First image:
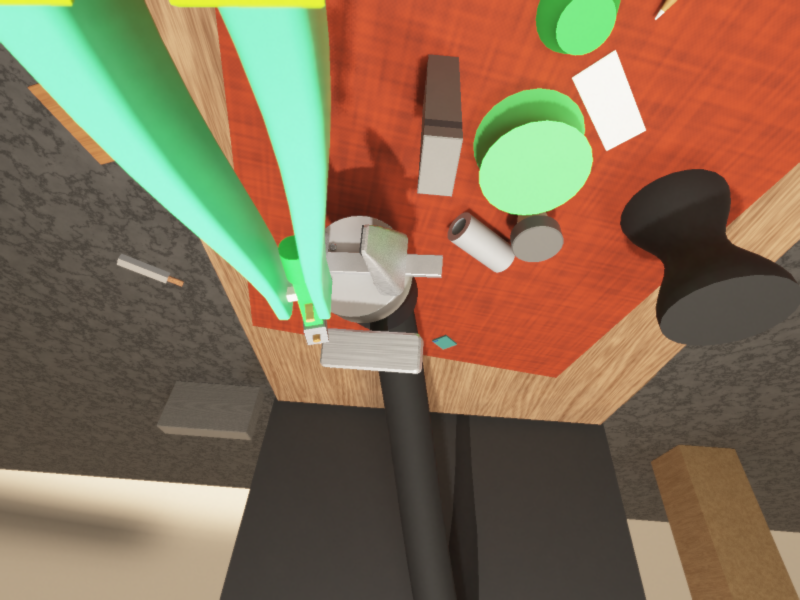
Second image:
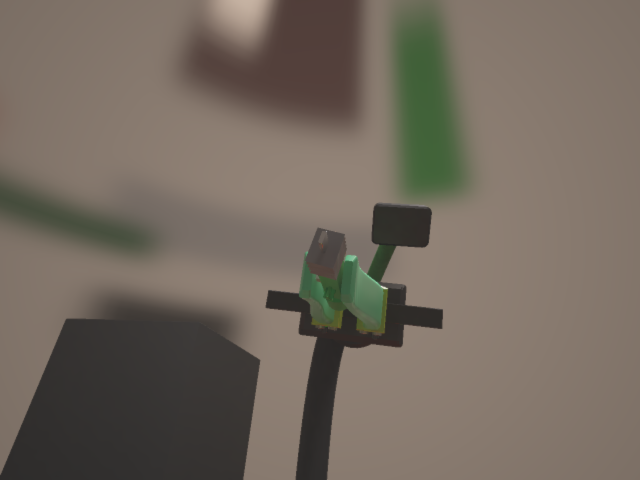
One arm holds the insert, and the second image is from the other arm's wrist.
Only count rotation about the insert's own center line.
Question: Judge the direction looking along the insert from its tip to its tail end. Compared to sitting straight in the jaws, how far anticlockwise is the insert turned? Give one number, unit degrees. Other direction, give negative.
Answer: -10
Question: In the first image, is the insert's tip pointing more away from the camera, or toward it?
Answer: Away
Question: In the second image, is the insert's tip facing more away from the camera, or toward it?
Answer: Toward
